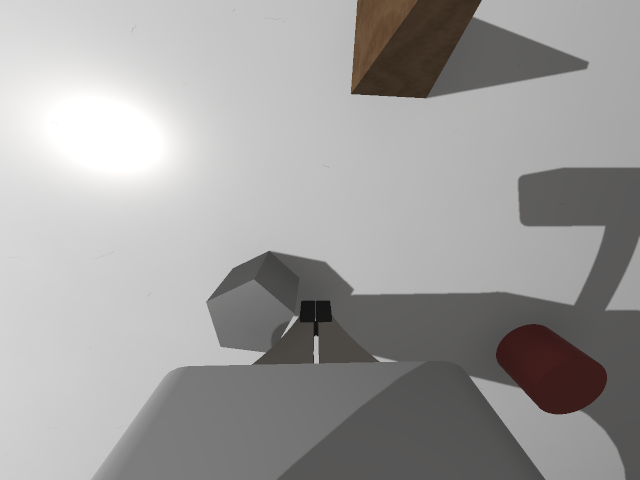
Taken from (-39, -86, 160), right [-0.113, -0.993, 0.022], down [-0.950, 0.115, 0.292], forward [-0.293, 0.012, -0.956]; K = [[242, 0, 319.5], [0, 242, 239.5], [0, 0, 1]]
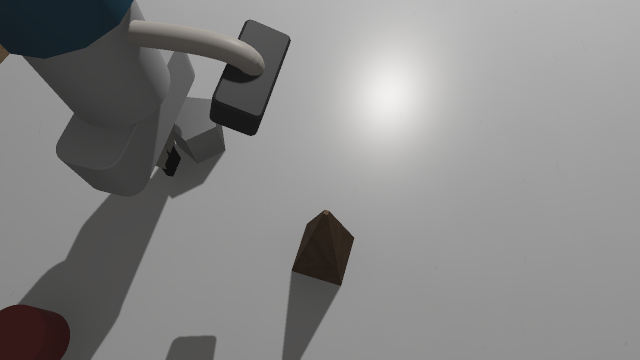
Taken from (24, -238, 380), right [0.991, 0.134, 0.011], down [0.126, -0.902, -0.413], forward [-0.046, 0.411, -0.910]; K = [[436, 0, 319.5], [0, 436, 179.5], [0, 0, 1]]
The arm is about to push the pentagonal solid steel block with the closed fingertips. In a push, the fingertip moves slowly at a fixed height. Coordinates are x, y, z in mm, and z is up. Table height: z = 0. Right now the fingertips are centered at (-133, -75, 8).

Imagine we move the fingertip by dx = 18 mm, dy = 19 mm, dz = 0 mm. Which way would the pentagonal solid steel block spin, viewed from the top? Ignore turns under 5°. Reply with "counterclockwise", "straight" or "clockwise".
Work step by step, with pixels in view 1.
The push goes from (315, 304) to (285, 285).
In view 1, it goes mostly left.
The center of mass is at (258, 298). Projected to the push's height, it's at (263, 287).
The push's line passes above the center of mass.
Pushing left, above the center of mass, turns it counterclockwise.
Answer: counterclockwise

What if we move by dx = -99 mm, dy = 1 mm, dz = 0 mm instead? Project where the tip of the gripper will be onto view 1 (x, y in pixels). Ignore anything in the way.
(328, 407)

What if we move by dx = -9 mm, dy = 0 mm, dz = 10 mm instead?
(317, 323)

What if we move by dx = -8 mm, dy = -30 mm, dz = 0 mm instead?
(358, 309)
